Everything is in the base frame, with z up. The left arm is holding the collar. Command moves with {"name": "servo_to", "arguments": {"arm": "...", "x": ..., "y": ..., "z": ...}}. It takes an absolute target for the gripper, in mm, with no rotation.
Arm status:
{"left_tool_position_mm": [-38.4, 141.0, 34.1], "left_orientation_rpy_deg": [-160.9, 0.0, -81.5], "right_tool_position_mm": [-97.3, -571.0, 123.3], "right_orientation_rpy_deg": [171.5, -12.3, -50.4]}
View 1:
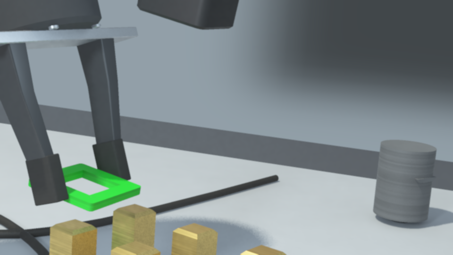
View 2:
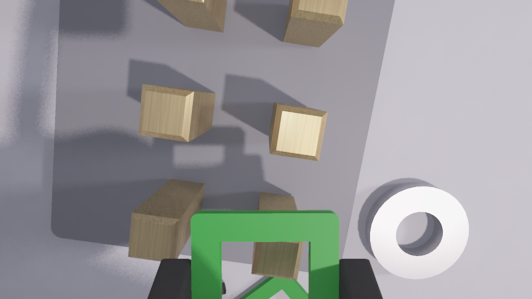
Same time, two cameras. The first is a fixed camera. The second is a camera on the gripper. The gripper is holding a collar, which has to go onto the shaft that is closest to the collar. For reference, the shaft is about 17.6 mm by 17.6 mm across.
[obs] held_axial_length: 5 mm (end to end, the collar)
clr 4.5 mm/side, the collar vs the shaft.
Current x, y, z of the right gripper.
[-97.3, -571.0, 123.3]
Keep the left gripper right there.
{"name": "servo_to", "arguments": {"arm": "left", "x": -38.4, "y": 141.0, "z": 34.1}}
